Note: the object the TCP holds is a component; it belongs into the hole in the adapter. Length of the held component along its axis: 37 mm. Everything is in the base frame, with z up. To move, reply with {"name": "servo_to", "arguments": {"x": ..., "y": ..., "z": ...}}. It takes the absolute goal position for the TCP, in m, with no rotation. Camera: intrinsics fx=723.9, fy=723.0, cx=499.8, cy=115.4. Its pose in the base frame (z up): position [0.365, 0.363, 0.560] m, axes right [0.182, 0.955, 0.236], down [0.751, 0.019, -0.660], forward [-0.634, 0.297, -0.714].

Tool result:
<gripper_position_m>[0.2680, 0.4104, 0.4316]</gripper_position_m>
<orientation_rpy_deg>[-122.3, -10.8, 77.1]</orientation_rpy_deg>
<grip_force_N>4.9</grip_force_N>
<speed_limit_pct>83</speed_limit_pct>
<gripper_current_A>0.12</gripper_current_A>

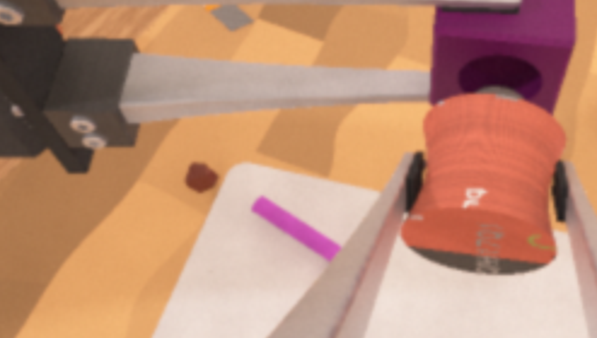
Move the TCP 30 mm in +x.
{"name": "servo_to", "arguments": {"x": 0.2980, "y": 0.4104, "z": 0.4316}}
